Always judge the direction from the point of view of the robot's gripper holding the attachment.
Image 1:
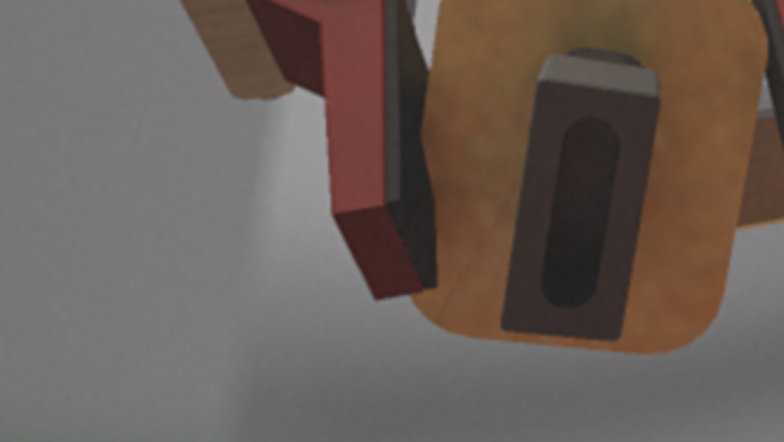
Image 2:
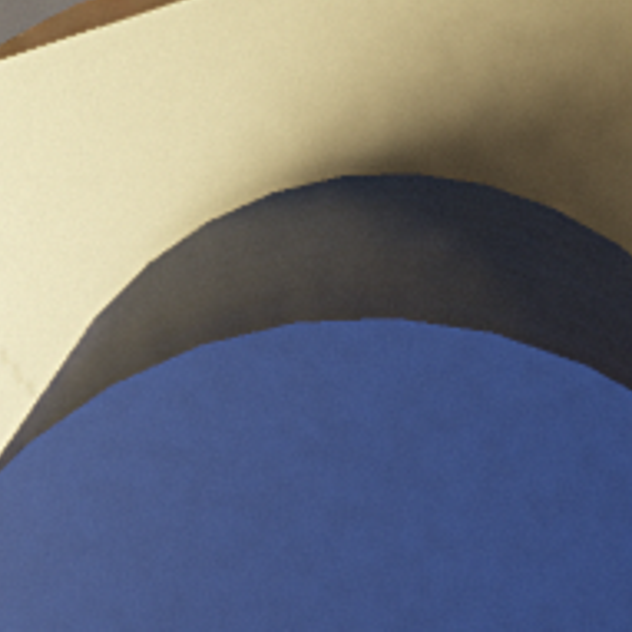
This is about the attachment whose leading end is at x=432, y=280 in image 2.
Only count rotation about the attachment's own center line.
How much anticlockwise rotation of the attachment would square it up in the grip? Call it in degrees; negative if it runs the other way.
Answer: -18
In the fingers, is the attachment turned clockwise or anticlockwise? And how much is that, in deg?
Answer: anticlockwise, 18°
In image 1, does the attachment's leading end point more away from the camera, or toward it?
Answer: toward
